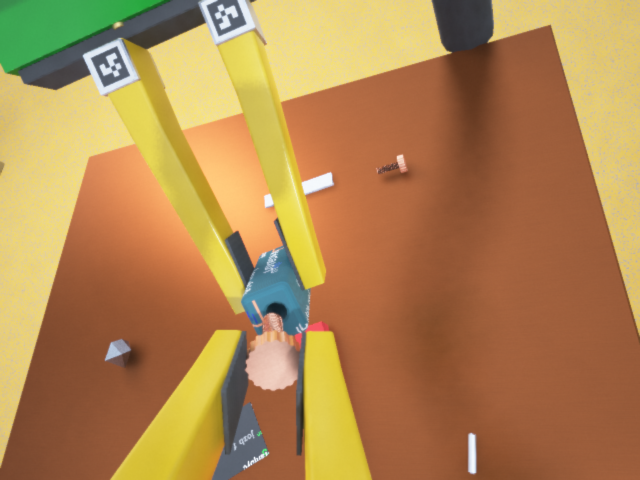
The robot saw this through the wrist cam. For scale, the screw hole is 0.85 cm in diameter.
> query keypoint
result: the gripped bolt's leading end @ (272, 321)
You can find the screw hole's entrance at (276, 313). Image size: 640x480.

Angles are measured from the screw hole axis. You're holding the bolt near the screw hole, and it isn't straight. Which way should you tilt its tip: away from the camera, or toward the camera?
toward
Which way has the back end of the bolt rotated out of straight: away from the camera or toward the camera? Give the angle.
Toward the camera, 2.0°
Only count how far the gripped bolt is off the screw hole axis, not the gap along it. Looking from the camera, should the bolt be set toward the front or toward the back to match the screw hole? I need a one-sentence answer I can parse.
It should be set toward the front.
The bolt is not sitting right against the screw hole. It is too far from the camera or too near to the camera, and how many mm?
Too far from the camera, by 3.3 mm.
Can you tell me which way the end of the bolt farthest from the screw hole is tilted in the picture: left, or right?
Right
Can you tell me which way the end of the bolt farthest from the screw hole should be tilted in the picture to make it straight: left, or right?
Left
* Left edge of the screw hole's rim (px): (265, 310)
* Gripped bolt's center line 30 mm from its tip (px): (274, 363)
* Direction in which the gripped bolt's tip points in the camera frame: [-0.13, -0.29, 0.95]
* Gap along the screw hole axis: 1.3 mm
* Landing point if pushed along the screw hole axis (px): (272, 319)
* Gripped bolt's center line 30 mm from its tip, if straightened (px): (262, 363)
